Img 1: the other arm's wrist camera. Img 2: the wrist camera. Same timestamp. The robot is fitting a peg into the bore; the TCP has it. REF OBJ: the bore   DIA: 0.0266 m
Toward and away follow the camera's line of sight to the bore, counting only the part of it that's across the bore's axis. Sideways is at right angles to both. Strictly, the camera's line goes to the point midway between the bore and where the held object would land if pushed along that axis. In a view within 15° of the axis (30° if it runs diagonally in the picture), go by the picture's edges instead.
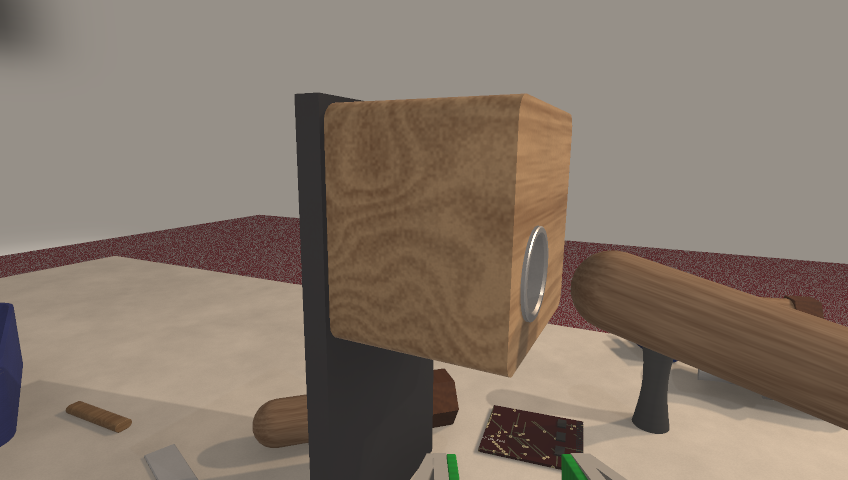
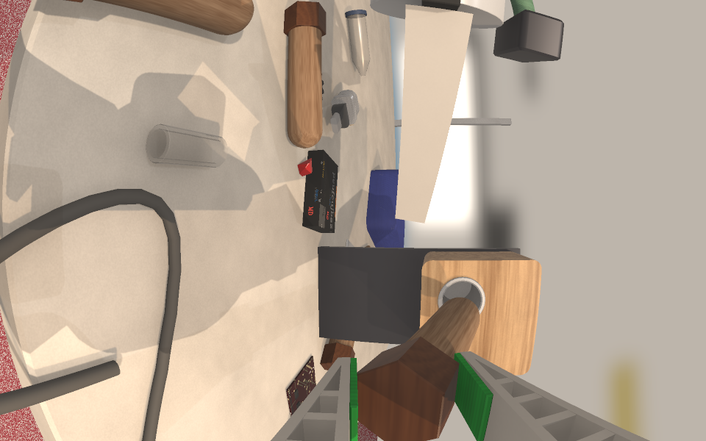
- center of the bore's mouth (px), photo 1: [537, 274]
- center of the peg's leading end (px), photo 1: [573, 275]
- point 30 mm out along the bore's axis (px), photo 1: [635, 286]
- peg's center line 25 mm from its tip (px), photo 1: [651, 305]
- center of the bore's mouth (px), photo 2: [461, 301]
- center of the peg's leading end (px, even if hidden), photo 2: [462, 313]
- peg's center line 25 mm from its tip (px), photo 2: [454, 324]
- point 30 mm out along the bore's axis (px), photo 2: [466, 313]
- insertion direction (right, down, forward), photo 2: [0.25, 0.01, 0.97]
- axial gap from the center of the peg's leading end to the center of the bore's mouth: 10.8 mm
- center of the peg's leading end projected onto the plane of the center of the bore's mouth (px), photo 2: [460, 308]
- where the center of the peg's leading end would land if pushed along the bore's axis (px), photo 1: [541, 271]

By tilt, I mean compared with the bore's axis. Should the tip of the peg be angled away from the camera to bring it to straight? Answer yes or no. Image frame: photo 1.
yes

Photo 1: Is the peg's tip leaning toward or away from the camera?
It's leaning toward the camera.

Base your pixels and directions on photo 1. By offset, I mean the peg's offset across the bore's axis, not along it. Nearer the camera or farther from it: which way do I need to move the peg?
Nearer the camera.

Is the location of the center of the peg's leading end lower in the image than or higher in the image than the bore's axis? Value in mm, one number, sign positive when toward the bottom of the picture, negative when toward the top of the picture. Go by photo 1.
-0.9

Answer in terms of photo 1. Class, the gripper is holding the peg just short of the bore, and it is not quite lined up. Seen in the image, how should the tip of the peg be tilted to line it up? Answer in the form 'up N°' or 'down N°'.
down 14°

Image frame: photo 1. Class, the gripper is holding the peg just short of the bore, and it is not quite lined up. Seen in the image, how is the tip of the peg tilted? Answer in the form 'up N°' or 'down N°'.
up 14°
